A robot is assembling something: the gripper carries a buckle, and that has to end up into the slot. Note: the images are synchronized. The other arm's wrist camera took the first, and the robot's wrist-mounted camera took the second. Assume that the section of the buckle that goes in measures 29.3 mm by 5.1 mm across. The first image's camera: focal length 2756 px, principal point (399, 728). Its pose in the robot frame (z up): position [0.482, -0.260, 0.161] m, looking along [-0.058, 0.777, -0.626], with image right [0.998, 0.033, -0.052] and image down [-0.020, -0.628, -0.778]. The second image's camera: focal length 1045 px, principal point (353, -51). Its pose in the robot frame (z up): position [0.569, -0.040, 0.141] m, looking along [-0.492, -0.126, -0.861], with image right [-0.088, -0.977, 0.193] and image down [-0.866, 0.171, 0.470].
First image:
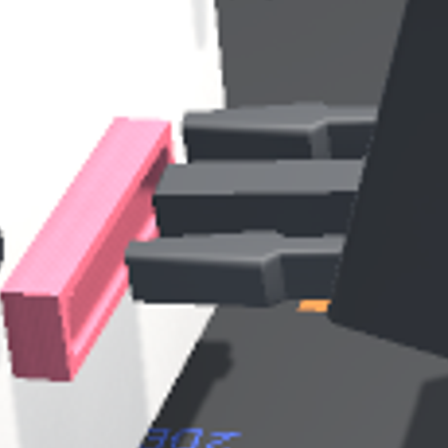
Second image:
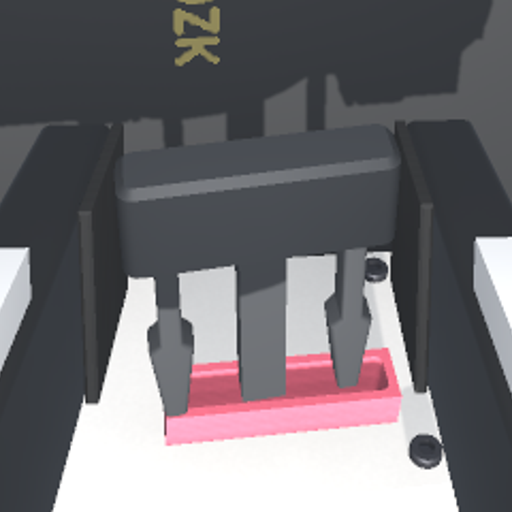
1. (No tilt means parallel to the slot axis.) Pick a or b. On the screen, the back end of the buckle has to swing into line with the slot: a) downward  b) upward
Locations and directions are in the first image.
a
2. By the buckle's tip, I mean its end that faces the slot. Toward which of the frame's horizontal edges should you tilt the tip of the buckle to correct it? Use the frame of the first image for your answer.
Toward the top edge
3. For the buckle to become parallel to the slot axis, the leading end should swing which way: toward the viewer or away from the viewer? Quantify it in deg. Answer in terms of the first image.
away, 2°
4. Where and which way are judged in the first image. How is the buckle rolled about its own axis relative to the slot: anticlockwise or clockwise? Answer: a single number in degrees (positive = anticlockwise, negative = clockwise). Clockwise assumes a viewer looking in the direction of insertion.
2
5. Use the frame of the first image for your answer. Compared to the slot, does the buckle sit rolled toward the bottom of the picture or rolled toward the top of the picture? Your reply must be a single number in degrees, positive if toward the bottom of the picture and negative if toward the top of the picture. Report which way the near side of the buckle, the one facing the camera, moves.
2
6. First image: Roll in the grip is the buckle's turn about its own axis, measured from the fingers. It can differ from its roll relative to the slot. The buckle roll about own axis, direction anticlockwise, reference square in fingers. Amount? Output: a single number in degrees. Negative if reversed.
9
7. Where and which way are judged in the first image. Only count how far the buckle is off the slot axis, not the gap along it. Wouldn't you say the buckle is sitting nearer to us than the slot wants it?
No
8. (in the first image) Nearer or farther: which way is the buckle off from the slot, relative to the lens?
Farther
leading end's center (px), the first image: (160, 204)
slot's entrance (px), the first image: (122, 246)
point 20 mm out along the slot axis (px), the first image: (335, 261)
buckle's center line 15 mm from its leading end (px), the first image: (322, 200)
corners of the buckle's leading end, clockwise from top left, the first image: (186, 109), (195, 157), (133, 305), (123, 254)
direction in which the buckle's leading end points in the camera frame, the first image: [-0.98, -0.02, 0.18]
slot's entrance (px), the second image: (282, 381)
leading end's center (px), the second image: (261, 385)
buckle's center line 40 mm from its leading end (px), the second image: (259, 168)
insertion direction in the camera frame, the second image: [-0.10, 0.88, 0.46]
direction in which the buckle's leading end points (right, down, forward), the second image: [-0.04, 0.85, 0.52]
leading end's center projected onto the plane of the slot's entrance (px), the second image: (260, 399)
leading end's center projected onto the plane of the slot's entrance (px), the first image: (131, 202)
